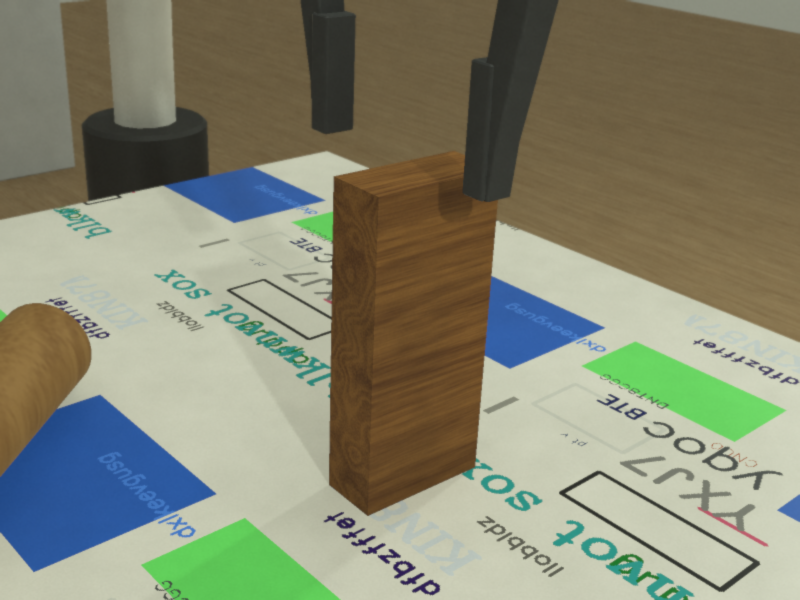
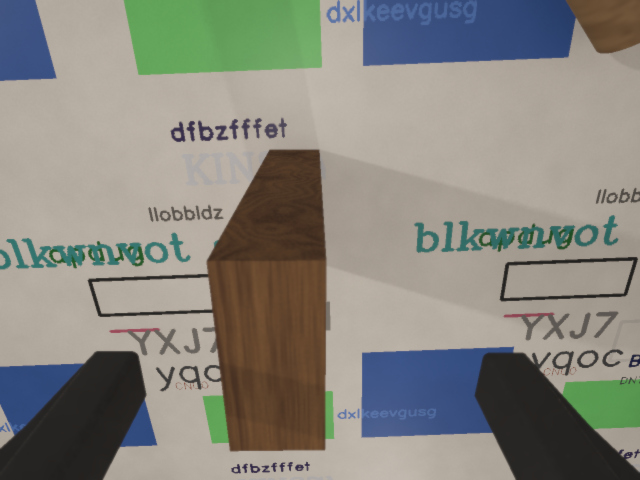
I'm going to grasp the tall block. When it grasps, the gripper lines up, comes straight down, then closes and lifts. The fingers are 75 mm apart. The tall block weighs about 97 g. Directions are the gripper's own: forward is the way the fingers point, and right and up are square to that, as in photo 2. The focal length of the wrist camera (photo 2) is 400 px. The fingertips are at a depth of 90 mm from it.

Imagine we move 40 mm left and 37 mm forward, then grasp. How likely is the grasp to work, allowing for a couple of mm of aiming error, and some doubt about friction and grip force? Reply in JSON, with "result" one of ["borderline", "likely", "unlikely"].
{"result": "unlikely"}
